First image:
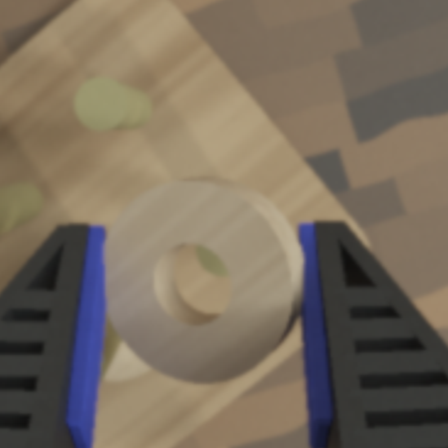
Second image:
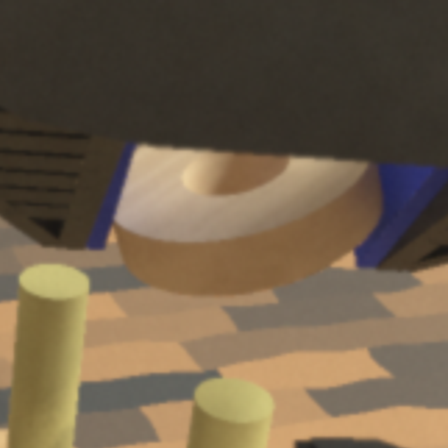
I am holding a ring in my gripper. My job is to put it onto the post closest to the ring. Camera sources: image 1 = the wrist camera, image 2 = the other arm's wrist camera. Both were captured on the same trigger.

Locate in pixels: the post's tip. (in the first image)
(223, 250)
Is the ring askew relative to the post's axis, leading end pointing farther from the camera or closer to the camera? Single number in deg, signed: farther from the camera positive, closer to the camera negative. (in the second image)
6
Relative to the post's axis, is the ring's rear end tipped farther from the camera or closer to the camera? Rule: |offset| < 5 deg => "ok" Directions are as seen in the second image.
Closer
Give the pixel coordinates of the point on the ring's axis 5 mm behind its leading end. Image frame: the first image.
(196, 282)
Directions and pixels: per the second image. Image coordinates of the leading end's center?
(249, 222)
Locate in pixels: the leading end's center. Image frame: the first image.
(210, 275)
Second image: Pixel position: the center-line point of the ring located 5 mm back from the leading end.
(239, 180)
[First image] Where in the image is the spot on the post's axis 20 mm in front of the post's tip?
(221, 271)
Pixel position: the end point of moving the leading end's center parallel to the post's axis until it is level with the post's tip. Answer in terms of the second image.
(220, 399)
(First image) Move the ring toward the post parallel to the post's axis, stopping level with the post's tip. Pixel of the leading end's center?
(213, 251)
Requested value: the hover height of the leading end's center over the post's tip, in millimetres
21.8 mm
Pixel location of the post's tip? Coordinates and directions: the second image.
(234, 399)
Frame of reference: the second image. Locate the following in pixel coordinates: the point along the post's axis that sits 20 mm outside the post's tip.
(260, 238)
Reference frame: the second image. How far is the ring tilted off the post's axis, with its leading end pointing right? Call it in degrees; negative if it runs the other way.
19
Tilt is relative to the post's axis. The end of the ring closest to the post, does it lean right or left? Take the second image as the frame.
It leans right.
